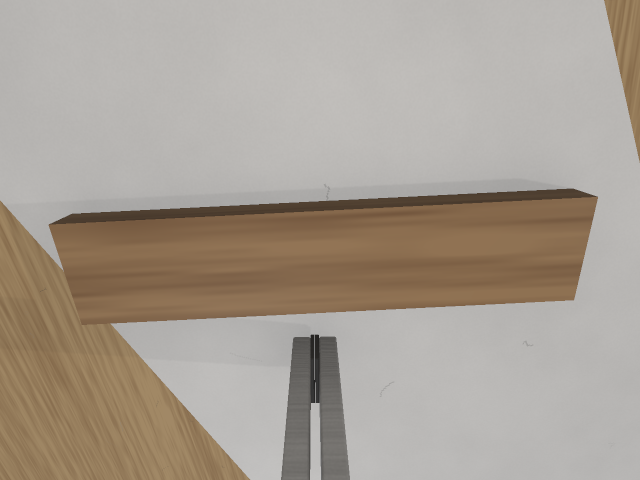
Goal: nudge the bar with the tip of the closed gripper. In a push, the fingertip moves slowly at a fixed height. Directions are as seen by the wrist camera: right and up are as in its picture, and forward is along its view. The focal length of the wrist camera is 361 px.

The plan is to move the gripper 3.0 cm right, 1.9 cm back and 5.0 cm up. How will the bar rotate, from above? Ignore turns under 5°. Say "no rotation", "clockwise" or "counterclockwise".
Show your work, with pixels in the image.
The push goes from (314, 355) to (398, 232).
In the image, it goes mostly up.
The center of mass is at (325, 257).
The push's line passes right of the center of mass.
Pushing up, right of the center of mass, turns it counterclockwise.
Answer: counterclockwise

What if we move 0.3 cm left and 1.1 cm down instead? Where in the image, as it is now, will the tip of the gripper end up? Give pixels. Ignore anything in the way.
(308, 382)
